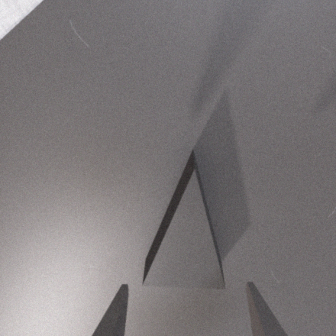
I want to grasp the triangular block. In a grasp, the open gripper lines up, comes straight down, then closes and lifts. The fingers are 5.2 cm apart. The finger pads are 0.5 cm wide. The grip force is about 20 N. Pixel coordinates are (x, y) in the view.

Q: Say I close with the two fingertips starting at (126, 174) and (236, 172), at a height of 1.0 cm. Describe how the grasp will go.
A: It's held firmly, and lifts cleanly.
